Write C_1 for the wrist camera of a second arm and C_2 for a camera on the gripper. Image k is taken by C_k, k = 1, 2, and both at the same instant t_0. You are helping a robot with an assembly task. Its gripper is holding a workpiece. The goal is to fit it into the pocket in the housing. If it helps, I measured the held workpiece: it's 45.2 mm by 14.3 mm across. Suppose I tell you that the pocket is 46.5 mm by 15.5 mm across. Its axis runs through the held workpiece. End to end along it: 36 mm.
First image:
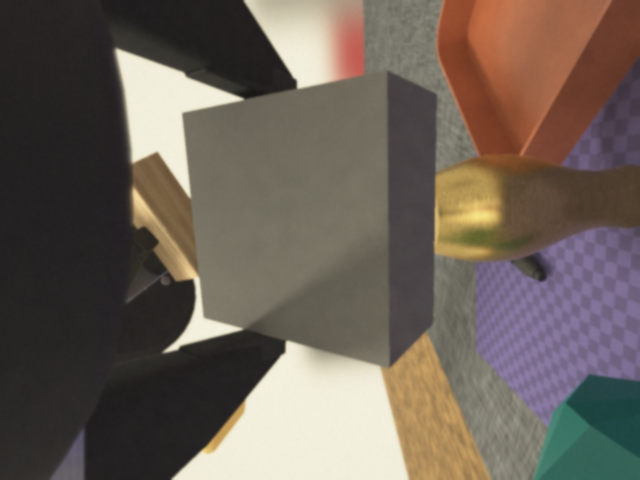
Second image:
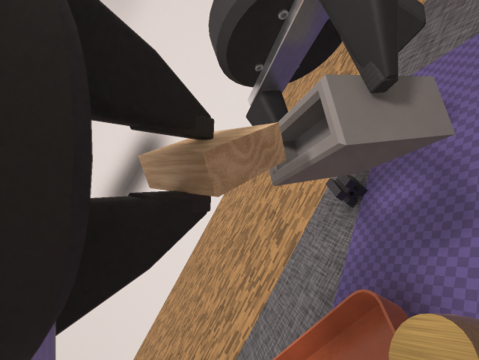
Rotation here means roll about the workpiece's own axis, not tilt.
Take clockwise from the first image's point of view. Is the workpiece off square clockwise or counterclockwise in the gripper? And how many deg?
Clockwise, 2 degrees

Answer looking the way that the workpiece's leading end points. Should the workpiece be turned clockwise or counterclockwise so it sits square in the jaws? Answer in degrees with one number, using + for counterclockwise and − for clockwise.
-2

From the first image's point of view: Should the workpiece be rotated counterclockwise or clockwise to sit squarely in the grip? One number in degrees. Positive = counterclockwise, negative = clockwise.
2

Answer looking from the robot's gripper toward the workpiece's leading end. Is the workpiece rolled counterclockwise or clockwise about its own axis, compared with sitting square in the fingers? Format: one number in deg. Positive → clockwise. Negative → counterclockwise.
-2
